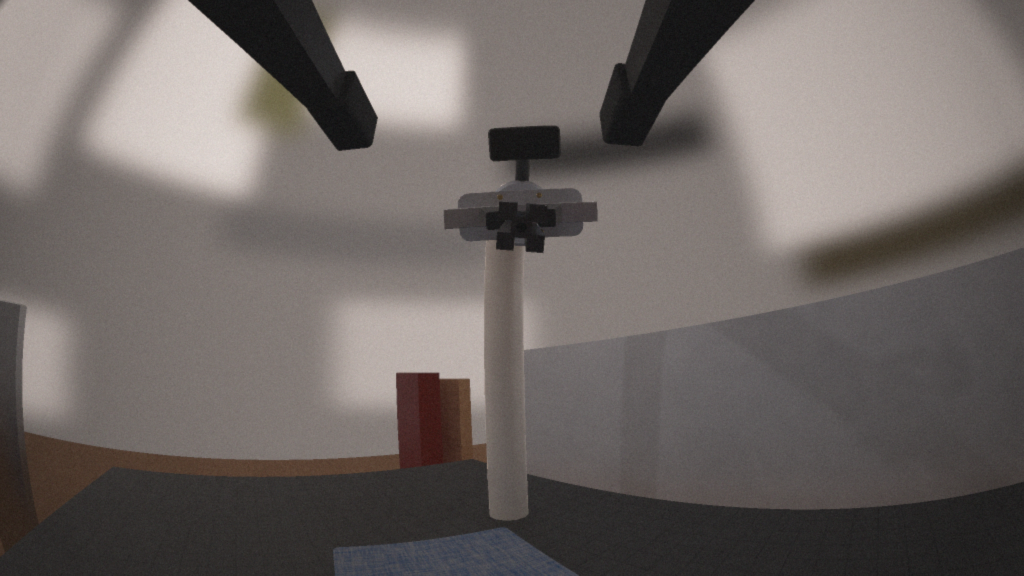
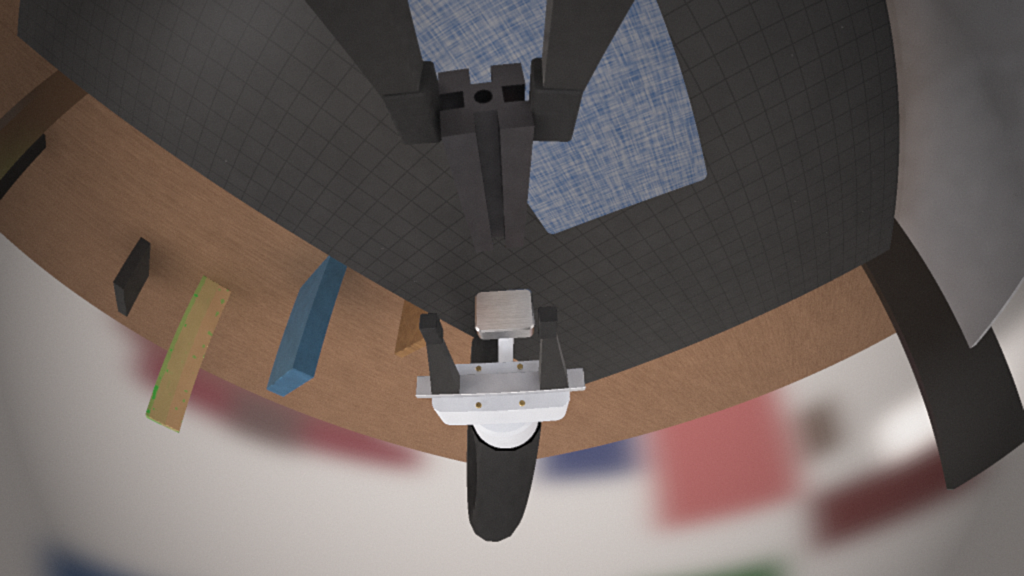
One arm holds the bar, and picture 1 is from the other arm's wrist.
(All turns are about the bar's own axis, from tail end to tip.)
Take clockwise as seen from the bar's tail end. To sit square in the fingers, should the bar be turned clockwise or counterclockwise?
clockwise
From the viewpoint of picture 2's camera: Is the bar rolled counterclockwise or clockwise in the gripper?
counterclockwise
